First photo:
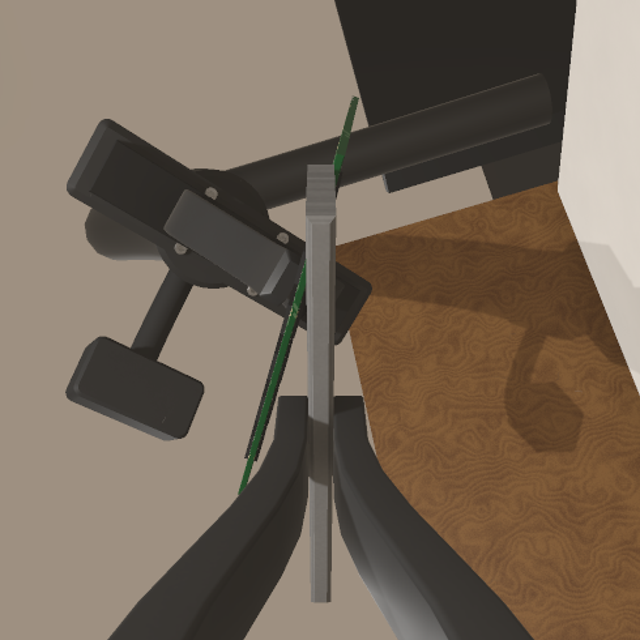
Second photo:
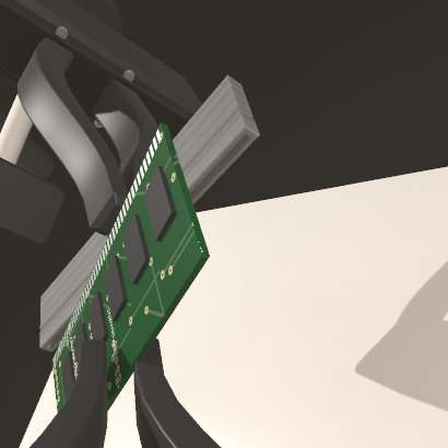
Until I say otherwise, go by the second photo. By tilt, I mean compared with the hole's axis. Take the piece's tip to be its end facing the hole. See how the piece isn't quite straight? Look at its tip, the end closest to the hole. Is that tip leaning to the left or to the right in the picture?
Left

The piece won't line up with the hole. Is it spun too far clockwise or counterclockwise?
It's spun 15° too far counterclockwise.

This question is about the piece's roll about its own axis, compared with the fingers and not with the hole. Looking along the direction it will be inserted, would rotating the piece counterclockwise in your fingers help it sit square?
Yes

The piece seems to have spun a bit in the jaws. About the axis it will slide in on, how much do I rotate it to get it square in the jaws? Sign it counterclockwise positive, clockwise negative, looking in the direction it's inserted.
21°

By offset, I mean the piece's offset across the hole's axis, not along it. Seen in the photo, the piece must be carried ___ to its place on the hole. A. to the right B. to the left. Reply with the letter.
A

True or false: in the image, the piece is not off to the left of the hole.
False

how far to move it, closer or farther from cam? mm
farther, 2.1 mm

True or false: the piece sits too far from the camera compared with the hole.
False

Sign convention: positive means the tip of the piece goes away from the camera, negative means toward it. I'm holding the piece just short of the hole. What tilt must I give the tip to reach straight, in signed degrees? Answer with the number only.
4

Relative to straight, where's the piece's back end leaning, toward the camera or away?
It's leaning away from the camera.

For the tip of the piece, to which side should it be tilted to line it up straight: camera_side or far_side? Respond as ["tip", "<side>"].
["tip", "far_side"]
